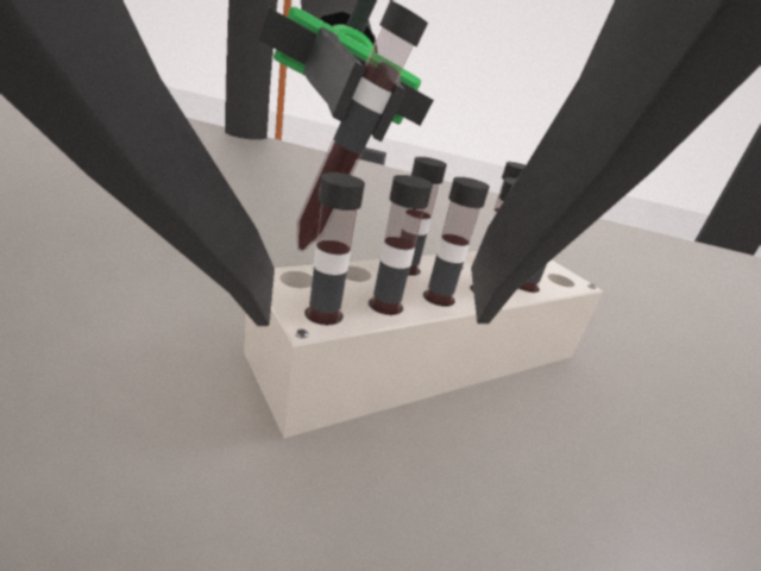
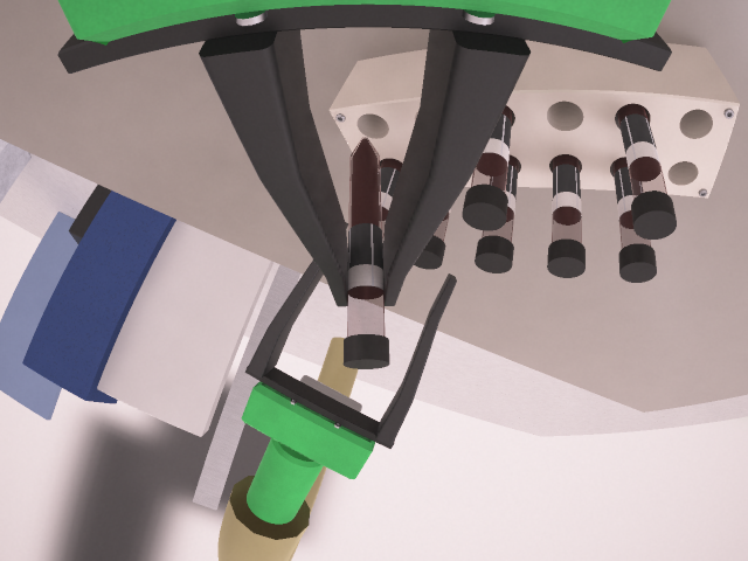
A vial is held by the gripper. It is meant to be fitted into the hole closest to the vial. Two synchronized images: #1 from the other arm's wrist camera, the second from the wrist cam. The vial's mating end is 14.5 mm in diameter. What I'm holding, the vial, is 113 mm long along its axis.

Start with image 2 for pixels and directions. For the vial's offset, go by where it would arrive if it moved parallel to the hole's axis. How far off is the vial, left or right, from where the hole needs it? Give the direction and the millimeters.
1 mm left
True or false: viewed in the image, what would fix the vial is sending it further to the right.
True
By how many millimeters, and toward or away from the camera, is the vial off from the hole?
4 mm toward the camera.
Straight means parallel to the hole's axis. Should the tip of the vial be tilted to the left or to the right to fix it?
The tip should be tilted to the right.
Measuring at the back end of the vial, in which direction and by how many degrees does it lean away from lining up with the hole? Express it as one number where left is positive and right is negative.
-16°
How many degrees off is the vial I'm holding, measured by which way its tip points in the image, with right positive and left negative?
-16°
